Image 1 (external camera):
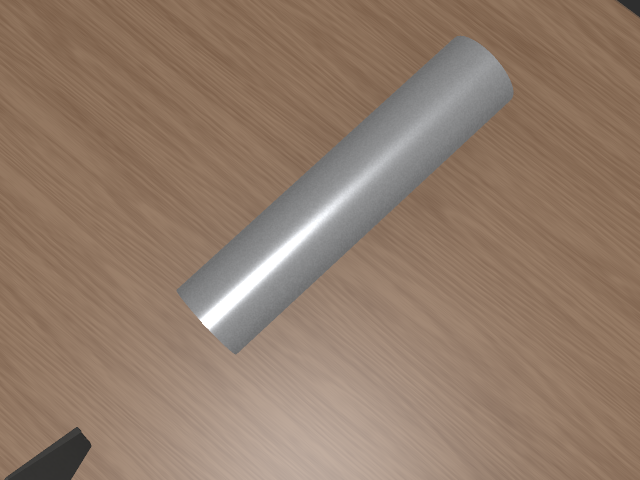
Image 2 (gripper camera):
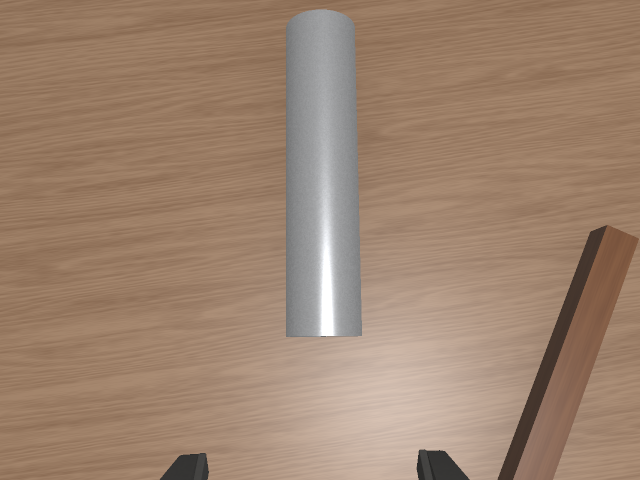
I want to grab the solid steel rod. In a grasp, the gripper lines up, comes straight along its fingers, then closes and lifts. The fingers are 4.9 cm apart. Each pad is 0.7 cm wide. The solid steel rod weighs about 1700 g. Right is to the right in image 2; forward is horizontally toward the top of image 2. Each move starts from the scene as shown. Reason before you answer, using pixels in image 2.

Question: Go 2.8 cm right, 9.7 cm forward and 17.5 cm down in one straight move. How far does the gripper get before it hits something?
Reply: Path of the gripper's tip: [312, 460] to [362, 217]
Height above the table: 17.7 cm to 0.3 cm
After 16.0 cm, a finger hits the solid steel rod at [307, 246].
Answer: About 16.0 cm

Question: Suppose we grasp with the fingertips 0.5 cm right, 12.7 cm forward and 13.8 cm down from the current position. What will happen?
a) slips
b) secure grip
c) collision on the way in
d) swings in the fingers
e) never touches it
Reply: Open fingertips: [274, 145] and [369, 144]
Their height above the table: 4.0 cm
Way in: clear.
The fingers overlap it by 0.2 cm from their tips.
They meet a corner or a slope.
That's too steep for friction to hold.
Answer: a
